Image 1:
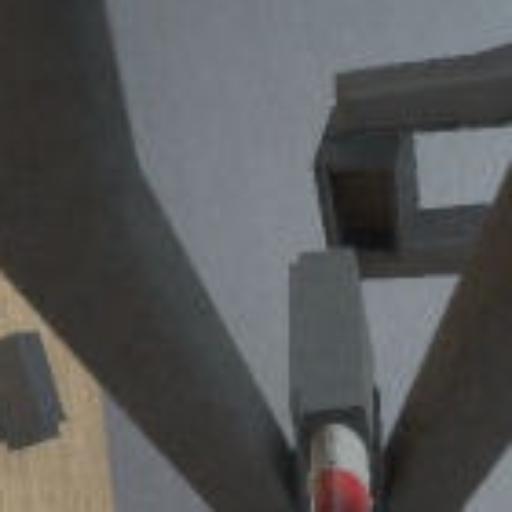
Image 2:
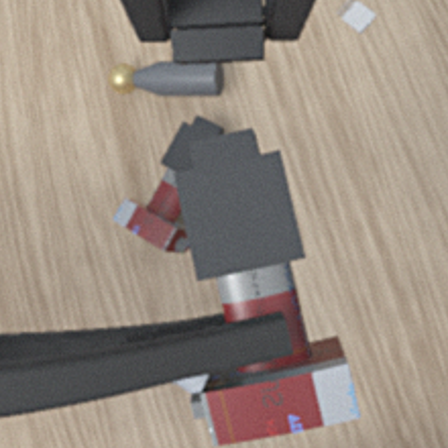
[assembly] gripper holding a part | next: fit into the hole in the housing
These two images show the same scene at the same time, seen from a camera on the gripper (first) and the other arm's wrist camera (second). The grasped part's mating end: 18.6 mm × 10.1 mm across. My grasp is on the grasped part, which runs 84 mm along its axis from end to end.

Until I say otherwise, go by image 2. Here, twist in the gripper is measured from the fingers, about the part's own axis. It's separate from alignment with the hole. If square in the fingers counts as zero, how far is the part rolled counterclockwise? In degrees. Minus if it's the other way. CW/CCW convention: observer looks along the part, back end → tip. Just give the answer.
+6
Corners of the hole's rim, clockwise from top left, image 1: [327, 175], [382, 175], [392, 253], [339, 252]
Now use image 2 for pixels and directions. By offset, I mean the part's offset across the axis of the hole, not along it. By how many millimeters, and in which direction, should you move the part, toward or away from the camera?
2 mm toward the camera
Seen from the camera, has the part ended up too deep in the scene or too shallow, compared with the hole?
Too deep
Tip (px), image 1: [332, 280]
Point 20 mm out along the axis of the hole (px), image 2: [223, 132]
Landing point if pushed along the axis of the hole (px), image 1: [351, 213]
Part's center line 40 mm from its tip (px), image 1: [339, 464]
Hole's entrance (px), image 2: [220, 62]
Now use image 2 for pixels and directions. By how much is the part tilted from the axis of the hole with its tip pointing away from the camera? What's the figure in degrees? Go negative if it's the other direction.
+12
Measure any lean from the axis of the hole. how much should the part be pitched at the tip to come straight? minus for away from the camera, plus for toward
+12°
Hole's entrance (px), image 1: [360, 215]
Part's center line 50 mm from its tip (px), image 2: [261, 306]
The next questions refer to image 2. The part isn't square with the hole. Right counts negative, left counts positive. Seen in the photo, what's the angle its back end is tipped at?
-10°
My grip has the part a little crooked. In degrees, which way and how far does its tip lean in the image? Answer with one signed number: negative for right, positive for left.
10°
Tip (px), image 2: [222, 136]
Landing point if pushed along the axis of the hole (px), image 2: [219, 62]
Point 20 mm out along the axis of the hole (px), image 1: [343, 278]
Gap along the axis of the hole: 21 mm
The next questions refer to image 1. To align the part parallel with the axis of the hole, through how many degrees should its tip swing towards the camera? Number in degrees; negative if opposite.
-7
